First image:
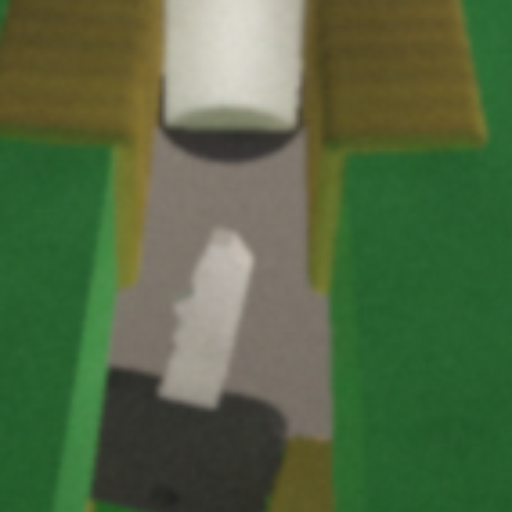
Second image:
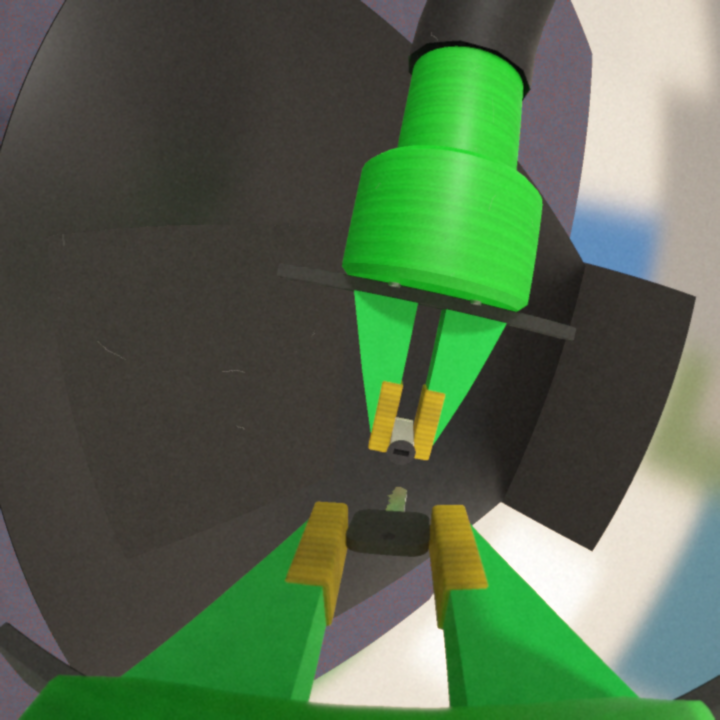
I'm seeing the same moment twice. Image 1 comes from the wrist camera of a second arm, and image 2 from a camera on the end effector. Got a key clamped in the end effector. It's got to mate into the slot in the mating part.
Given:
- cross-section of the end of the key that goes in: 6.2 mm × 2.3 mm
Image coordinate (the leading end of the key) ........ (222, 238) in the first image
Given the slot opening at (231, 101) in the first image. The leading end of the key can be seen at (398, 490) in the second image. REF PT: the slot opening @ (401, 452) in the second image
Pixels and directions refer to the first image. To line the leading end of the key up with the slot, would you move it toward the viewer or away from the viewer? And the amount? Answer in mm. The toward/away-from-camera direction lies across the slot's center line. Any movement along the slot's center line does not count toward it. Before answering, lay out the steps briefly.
The first image: tip at (222, 238), slot at (231, 101)
The second image: tip at (398, 490), slot at (401, 452)
Let g be the gap along the axis, d the offset away from the first image's camera, and s the offset to the right in the first image
s ≈ -0.2 mm
In the first image it looks 13.3 mm out along the axis: 0.6 g - 0.8 d = 13.3
In the second image it looks 13.8 mm out along the axis: 0.52 g + 0.84 d + 0.18 s = 13.8
Solving: g = 24.2 mm, d = 1.5 mm
Answer: toward, 1.5 mm
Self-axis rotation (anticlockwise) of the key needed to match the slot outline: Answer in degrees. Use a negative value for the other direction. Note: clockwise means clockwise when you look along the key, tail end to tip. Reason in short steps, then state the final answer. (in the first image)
Across its tip, its midline runs from (212, 235) to (232, 240)
Matched to the slot, that would run from (212, 237) to (232, 238)
So it's rolled about 11° anticlockwise
Answer: -11
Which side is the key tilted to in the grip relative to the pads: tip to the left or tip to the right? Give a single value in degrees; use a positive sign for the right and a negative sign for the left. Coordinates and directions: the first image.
+5
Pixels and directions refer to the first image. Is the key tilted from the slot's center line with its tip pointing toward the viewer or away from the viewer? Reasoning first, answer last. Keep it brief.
Tip at (222, 238)
30 mm back along its center line: (178, 429)
If it were straight, that would be at (216, 368)
The difference has a component of 67.1 px toward the viewer
At about 7.89 px/mm, that's 67.1 / 7.89 = 8.5 mm
Its tail end leans asin(8.5 / 30) = 16° that way, so its tip points away from the viewer
Answer: away
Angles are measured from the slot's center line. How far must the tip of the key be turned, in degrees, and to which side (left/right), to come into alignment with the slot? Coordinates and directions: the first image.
7 degrees, left
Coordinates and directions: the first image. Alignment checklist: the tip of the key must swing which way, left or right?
left
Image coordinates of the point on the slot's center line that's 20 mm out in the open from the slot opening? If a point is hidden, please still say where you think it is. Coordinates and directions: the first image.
(225, 228)
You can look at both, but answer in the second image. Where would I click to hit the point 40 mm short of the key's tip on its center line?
(387, 540)
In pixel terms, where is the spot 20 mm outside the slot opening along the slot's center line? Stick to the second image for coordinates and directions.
(400, 480)
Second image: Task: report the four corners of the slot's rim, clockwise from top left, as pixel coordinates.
(394, 448), (409, 451), (408, 456), (392, 453)
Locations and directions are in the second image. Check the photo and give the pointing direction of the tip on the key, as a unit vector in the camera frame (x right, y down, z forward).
[0.17, 0.01, 0.99]
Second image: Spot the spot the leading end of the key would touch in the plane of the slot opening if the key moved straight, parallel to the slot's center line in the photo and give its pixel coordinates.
(399, 455)
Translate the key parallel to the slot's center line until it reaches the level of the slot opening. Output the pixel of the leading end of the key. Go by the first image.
(228, 87)
